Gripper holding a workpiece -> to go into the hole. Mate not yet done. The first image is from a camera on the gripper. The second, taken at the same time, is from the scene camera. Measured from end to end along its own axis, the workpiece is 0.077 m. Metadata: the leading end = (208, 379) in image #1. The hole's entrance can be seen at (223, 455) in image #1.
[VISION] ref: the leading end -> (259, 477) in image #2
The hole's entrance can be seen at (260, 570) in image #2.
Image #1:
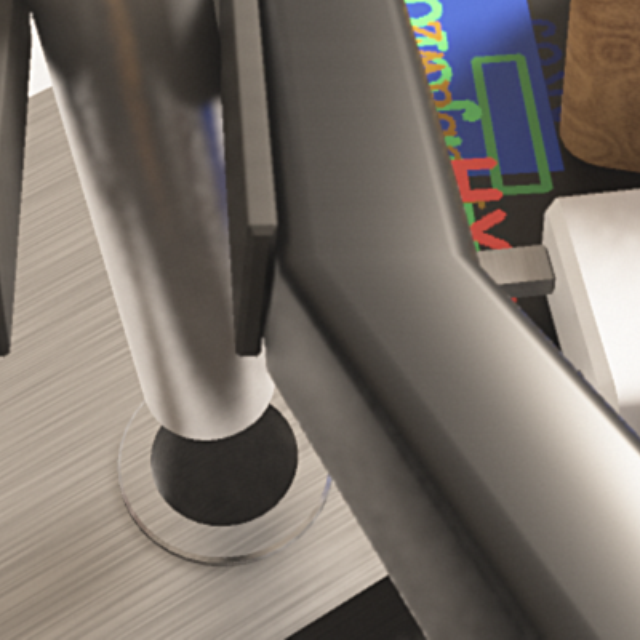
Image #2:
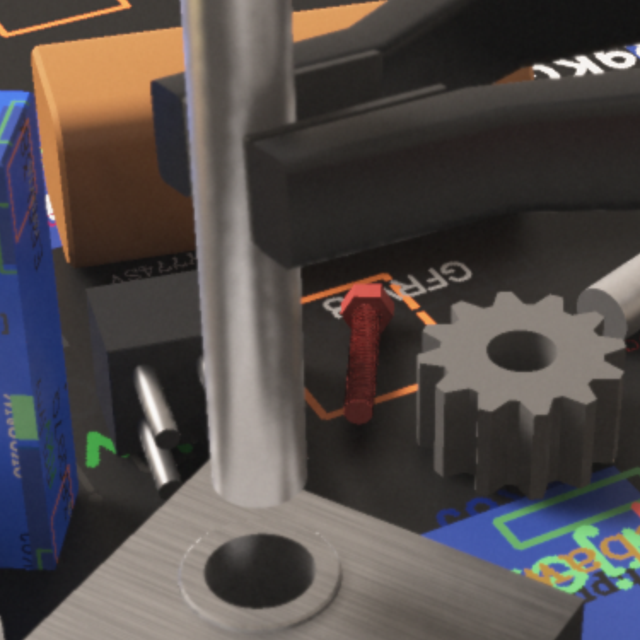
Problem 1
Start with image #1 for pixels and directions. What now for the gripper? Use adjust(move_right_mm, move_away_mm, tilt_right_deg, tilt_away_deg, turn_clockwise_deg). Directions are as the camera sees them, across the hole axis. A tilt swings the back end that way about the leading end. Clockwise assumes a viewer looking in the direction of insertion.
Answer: adjust(-0.3, 0.9, 0, 0, 0)
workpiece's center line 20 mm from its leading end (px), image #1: (180, 255)
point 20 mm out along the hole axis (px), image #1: (199, 352)
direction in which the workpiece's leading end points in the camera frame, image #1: [0.17, 0.70, 0.69]
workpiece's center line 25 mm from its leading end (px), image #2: (252, 327)
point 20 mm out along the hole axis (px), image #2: (254, 459)
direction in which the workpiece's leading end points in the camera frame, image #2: [0.01, 0.80, 0.60]
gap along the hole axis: 16.4 mm
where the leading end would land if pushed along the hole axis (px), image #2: (263, 566)
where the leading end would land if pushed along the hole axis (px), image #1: (227, 462)
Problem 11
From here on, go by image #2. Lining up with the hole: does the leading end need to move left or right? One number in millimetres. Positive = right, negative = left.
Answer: -0.6
